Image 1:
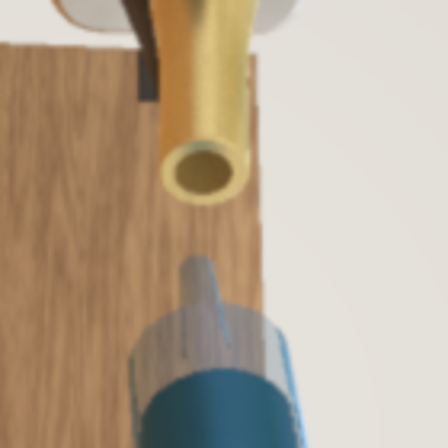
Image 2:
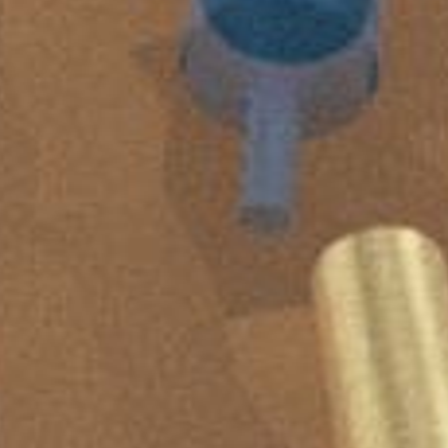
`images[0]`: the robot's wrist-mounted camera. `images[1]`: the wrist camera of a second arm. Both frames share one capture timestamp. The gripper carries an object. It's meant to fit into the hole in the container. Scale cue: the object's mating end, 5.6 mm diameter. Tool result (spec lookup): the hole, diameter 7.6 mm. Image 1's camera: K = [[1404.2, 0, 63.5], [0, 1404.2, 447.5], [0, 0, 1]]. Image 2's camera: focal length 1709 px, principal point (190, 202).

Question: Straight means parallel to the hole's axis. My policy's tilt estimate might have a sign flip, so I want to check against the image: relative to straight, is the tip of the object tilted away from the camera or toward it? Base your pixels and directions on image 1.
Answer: The tip is tilted away from the camera.
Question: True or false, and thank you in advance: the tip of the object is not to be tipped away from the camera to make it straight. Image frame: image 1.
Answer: True
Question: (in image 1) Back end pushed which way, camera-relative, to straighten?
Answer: Away from the camera.
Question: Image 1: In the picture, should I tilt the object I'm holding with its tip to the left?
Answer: No
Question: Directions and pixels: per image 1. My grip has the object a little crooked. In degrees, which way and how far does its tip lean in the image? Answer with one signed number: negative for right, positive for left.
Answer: 5°
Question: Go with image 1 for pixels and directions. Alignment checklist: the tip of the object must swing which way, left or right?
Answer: right
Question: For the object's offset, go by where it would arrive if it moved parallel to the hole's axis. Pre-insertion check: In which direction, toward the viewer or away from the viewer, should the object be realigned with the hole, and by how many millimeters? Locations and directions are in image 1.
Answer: Toward the viewer, 9 mm
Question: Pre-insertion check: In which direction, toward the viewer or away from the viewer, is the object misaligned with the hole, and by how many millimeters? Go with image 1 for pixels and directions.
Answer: Away from the viewer, 9 mm
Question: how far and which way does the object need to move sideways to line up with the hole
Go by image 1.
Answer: 1 mm right
